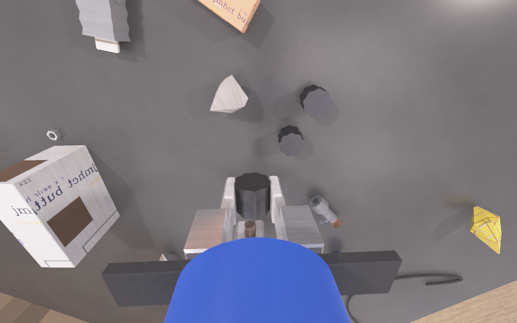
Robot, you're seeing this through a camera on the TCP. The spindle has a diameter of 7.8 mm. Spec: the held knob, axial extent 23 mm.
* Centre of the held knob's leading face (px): (253,208)
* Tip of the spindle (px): (249,224)
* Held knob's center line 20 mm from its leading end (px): (252,185)
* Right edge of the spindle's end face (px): (254,223)
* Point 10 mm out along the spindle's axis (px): (248,214)
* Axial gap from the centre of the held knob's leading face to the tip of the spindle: 15.2 mm
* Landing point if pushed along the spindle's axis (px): (254,224)
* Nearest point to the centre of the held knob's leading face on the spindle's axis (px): (248,208)
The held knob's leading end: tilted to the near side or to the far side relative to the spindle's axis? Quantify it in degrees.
0°
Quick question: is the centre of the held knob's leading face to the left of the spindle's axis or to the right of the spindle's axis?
Right
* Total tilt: 2°
